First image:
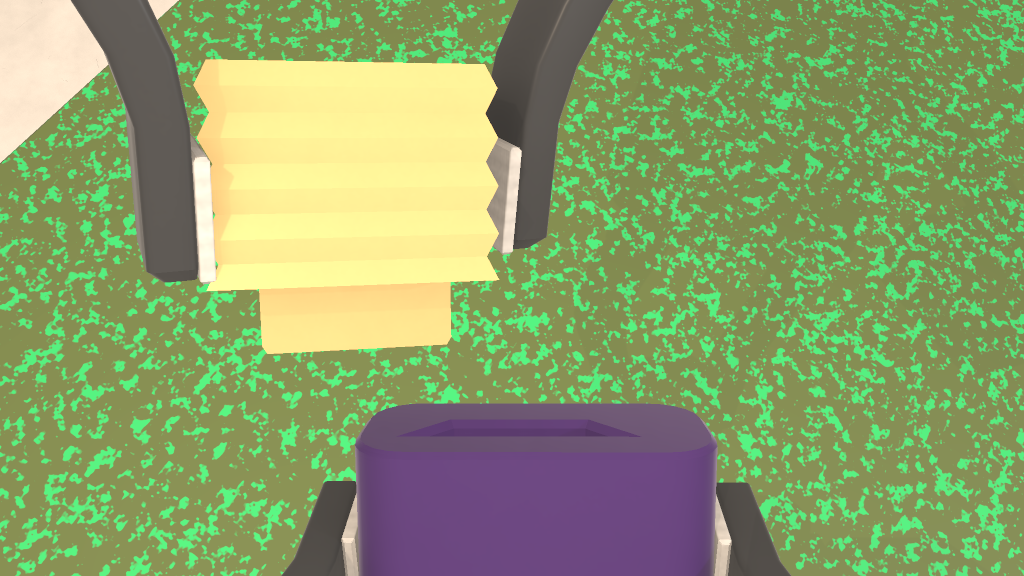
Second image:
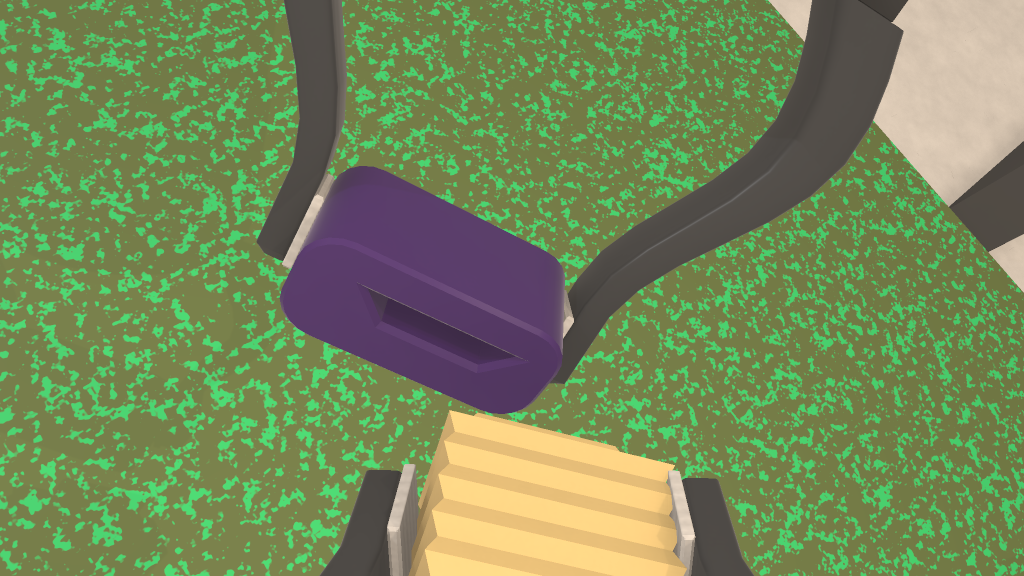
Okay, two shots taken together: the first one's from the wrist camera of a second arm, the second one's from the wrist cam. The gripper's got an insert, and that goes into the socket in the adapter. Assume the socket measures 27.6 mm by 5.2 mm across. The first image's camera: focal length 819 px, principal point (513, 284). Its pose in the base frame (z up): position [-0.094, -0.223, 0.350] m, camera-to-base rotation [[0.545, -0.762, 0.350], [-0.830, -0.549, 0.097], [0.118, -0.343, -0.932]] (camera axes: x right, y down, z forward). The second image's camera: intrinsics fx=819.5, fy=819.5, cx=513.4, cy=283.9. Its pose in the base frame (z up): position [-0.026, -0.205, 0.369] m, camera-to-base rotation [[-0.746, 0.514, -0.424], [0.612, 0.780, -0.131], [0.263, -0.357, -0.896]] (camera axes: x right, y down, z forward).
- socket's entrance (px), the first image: (519, 427)
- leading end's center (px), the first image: (358, 346)
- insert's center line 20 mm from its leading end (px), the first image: (353, 195)
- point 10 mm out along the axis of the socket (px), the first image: (518, 355)
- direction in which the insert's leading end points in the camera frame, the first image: [0.01, 0.99, 0.15]
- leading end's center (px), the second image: (544, 436)
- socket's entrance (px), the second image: (436, 337)
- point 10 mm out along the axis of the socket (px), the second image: (427, 379)
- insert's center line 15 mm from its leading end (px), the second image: (540, 513)
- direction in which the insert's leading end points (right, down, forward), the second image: [0.07, -0.60, 0.79]
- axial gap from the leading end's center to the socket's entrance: 11 mm
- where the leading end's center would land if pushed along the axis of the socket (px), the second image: (546, 387)
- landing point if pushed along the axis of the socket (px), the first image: (361, 427)
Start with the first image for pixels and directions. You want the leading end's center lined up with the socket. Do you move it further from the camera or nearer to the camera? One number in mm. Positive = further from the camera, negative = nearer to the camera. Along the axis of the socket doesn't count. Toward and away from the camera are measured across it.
-3
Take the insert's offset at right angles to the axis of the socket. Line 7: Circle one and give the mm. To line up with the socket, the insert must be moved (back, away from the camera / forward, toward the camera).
Forward, toward the camera, 3 mm
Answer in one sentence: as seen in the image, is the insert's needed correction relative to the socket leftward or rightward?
Its needed correction is rightward.
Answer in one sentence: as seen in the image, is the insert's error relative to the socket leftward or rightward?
Its error is leftward.
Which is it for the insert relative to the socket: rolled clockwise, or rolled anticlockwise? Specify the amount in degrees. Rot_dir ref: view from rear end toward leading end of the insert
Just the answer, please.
13° anticlockwise
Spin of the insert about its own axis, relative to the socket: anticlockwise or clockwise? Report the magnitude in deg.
13° anticlockwise
